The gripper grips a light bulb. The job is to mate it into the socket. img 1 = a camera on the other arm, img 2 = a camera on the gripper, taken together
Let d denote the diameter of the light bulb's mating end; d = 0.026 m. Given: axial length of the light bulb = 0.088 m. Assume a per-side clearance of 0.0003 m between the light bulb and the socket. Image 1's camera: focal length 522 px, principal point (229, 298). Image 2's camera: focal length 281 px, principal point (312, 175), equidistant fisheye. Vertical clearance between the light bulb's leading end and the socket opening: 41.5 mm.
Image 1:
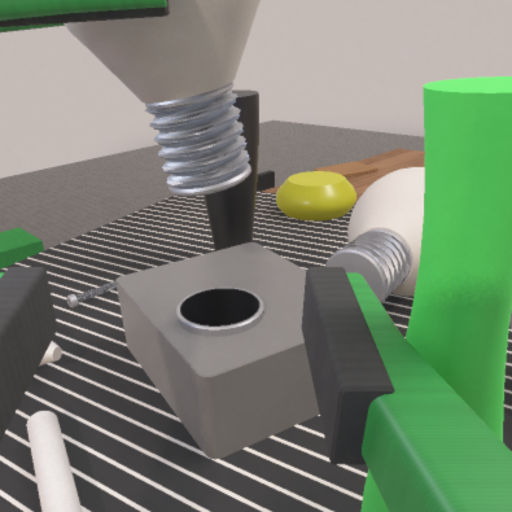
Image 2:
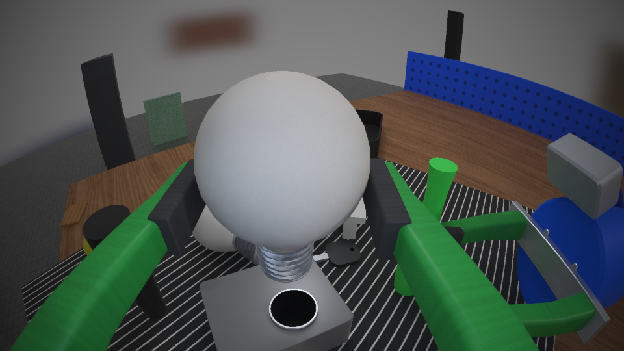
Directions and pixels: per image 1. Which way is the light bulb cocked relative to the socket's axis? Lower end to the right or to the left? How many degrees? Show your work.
Lower end at (210, 180)
30 mm back along its center line: (184, 74)
If it were straight, that would be at (201, 70)
The difference has a component of 17.6 px to the left
At about 3.71 px/mm, that's 17.6 / 3.71 = 4.7 mm
Its upper end leans asin(4.7 / 30) = 9° that way, so its lower end points to the right
So: Right, 9°
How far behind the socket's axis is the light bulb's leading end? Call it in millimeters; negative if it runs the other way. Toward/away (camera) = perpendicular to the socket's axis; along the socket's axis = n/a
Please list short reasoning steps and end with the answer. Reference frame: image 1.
Image 1: lower end at (210, 180), socket at (219, 306)
Image 2: lower end at (285, 260), socket at (293, 307)
Let g be the gap along the axis, d the offset away from image 1's camera, and s the offset to the right in image 1
s ≈ 0.1 mm
In image 1 it looks 37.4 mm out along the axis: 0.88 g + 0.47 d = 37.4
In image 2 it looks -1.6 mm across the axis (right is positive): -0.99 d + 0.1 s = -1.6
Solving: g = 41.6 mm, d = 1.6 mm
So: 1.6
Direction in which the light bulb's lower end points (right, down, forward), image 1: [0.21, 0.84, 0.50]
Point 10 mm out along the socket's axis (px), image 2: (292, 298)
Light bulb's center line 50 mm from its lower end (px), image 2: (282, 181)
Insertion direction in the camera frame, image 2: [0.00, 0.86, 0.51]
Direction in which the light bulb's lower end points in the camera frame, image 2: [-0.04, 0.77, 0.64]
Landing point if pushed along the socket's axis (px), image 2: (290, 307)
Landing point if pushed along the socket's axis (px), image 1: (220, 303)
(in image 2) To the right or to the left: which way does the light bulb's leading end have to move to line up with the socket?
Right
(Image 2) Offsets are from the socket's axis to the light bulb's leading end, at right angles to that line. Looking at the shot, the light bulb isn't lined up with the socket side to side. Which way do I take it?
Right
